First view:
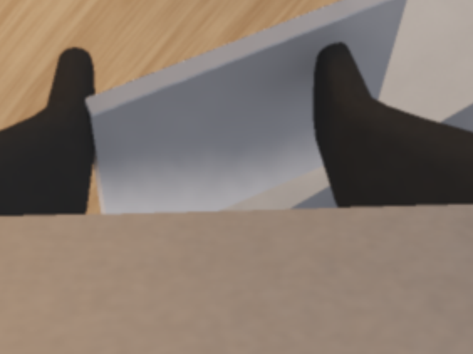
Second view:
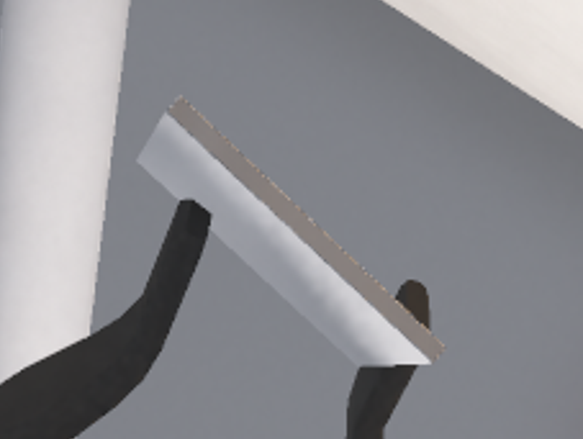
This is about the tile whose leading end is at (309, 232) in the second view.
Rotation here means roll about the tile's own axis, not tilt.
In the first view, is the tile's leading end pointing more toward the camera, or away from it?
Away
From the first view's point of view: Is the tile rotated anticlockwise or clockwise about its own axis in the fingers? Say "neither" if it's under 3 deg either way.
Anticlockwise
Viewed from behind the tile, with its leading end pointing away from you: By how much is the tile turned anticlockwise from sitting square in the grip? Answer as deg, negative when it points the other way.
+22.6
